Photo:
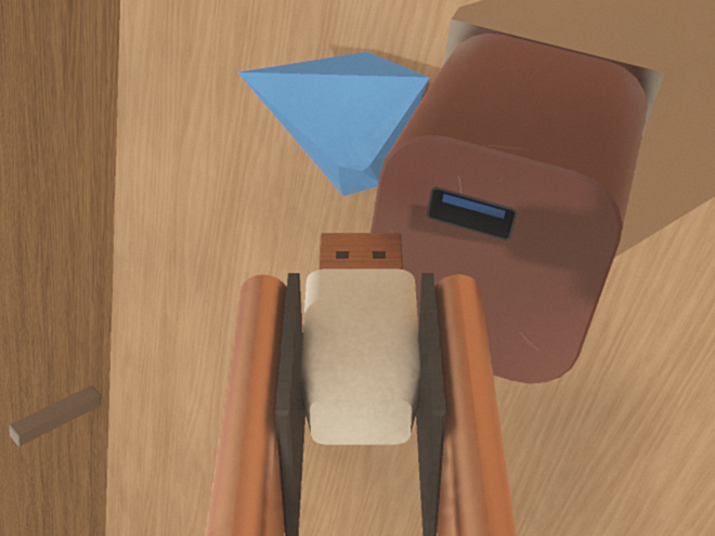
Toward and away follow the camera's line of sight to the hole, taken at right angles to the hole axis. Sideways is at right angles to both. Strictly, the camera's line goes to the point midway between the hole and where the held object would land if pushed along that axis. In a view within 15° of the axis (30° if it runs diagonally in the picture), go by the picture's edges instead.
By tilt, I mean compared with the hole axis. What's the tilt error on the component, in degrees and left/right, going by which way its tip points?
18° left

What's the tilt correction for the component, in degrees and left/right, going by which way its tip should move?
18° right

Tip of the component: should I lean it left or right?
Right.

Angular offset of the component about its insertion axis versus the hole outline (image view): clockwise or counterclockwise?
counterclockwise

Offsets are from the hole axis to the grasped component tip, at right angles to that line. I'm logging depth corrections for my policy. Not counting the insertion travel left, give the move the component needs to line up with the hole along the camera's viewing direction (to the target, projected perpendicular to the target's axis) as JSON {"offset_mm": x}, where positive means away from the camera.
{"offset_mm": -8}

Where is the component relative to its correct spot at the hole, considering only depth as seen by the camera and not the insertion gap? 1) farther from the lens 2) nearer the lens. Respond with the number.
1

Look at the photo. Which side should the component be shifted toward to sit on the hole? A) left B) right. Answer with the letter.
B

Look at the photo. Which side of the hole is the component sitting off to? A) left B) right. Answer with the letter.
A

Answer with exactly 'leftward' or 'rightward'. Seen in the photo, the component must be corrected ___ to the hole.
rightward
